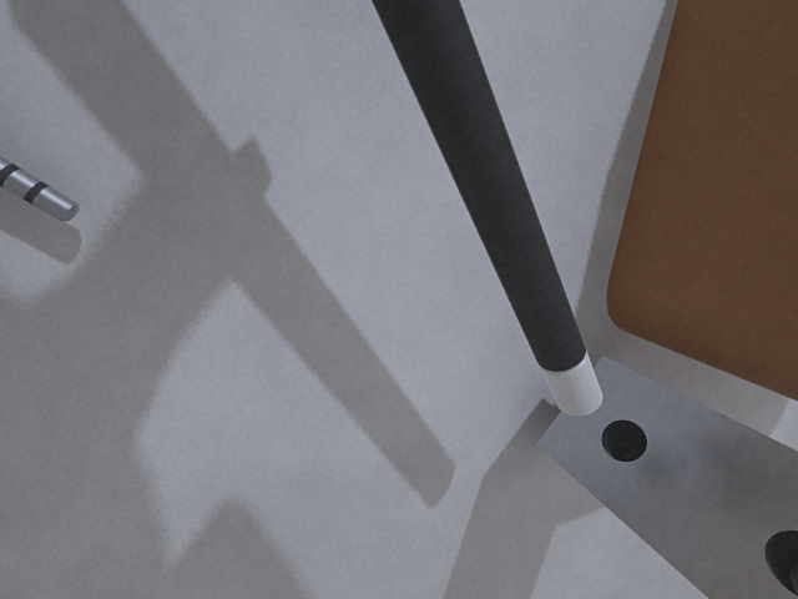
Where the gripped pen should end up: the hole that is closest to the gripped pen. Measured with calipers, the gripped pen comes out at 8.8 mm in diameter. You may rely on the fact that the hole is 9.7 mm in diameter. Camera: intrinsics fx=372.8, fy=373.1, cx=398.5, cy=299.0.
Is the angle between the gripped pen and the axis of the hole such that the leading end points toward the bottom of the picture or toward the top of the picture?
Down
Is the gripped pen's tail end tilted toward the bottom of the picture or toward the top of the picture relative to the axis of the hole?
Up
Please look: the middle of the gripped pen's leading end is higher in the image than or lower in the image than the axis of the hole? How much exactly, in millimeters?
0 mm
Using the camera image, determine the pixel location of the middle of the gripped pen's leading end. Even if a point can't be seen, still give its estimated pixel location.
(579, 400)
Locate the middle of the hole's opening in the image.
(623, 440)
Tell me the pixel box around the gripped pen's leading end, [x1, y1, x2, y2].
[562, 387, 598, 414]
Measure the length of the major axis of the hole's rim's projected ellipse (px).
46 px
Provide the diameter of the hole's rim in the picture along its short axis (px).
41 px
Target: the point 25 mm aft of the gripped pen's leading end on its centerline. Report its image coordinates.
(542, 309)
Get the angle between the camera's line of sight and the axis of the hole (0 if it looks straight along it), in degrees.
26°
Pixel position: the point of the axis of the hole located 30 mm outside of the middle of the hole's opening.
(561, 387)
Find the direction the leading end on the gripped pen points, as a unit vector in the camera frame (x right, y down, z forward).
[0.48, 0.75, 0.46]
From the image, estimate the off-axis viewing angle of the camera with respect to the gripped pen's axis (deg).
39°
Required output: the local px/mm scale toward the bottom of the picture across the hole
4.5
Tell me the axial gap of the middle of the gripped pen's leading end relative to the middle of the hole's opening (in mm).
23 mm
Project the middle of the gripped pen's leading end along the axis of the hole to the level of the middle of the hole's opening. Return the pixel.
(623, 438)
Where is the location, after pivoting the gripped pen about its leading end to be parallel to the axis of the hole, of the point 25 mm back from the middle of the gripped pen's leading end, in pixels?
(512, 343)
